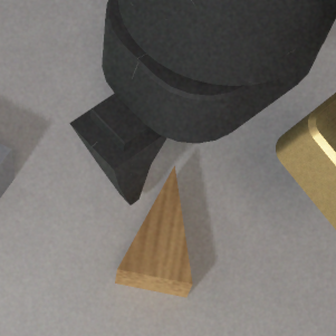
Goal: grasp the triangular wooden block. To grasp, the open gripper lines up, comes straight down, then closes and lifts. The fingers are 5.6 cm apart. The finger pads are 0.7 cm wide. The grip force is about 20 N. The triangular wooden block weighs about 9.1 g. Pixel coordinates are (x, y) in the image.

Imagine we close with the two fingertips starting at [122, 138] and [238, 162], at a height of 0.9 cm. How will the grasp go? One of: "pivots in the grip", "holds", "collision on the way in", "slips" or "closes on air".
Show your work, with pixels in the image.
Way in: clear.
Between the pads: nothing. They close 1.0 cm to the side of it.
Answer: closes on air
